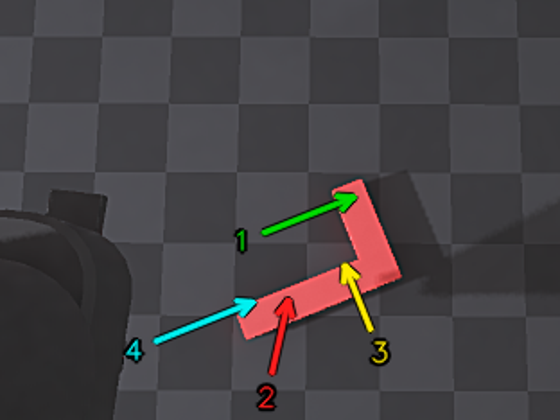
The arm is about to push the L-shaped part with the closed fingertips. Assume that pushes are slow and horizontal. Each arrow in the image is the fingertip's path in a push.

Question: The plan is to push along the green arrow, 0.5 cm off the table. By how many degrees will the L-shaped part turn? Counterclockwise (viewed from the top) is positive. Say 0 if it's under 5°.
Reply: -18
